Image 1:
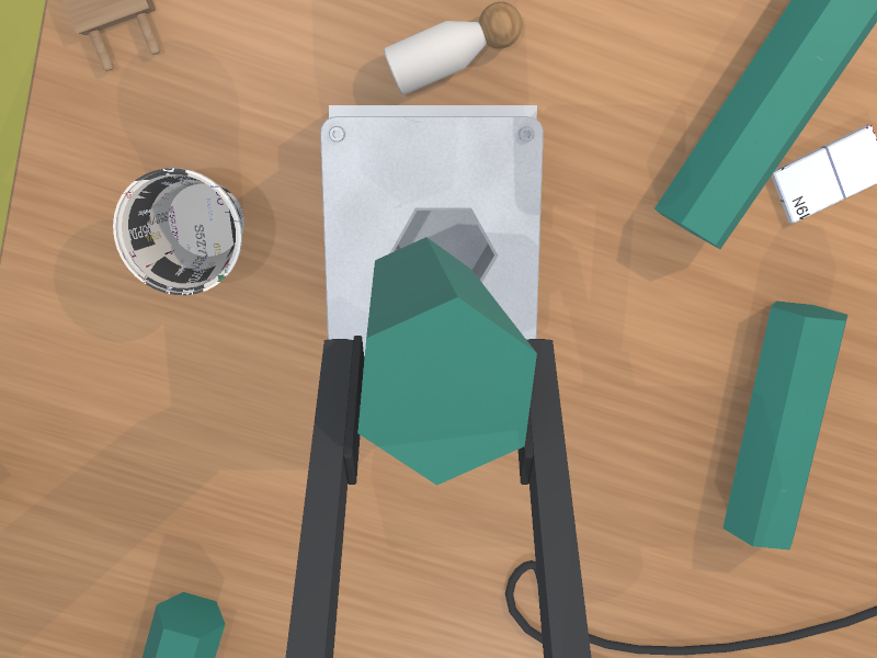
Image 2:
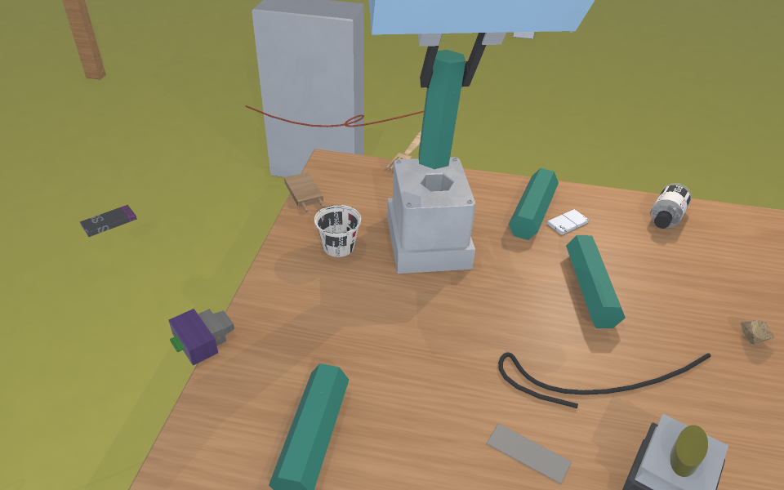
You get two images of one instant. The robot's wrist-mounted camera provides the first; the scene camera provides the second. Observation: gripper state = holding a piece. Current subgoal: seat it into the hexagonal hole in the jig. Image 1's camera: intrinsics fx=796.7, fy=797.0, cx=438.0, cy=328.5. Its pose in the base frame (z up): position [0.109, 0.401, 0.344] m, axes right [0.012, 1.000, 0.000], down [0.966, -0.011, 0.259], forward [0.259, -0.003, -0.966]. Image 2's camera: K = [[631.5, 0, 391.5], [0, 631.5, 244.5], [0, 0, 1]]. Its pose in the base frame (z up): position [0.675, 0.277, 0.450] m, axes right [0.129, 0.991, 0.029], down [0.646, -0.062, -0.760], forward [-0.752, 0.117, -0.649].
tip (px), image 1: (420, 292)
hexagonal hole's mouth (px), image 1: (443, 255)
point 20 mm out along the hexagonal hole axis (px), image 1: (443, 266)
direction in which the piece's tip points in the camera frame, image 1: [-0.06, -0.21, 0.98]
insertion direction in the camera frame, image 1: [0.00, -0.26, 0.97]
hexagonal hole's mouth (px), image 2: (436, 181)
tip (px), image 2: (433, 160)
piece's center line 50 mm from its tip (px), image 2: (440, 113)
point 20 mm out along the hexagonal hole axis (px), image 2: (438, 165)
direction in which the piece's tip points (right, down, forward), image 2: [-0.09, 0.80, 0.60]
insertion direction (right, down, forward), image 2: [-0.03, 0.76, 0.65]
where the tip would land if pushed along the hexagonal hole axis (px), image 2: (431, 185)
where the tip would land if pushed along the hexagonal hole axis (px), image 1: (422, 273)
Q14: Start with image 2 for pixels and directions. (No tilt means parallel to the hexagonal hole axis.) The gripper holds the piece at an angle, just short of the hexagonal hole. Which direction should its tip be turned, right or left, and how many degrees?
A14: Right, 3.0 degrees
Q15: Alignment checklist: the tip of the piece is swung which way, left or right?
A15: left
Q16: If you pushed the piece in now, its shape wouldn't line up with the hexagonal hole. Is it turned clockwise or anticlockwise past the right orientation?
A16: It's turned anticlockwise past it.
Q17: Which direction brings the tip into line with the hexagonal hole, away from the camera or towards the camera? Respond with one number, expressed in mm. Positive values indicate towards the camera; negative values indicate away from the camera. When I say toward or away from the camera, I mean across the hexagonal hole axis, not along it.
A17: -7.4
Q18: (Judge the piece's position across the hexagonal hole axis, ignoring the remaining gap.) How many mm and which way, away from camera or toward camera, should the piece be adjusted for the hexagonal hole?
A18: 7.4 mm away from the camera.
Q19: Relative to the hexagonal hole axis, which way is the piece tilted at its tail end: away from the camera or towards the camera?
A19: away
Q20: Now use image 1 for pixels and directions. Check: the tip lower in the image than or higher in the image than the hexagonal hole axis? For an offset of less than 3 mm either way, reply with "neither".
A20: lower
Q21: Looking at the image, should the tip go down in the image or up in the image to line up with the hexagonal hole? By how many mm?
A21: up, 6.1 mm
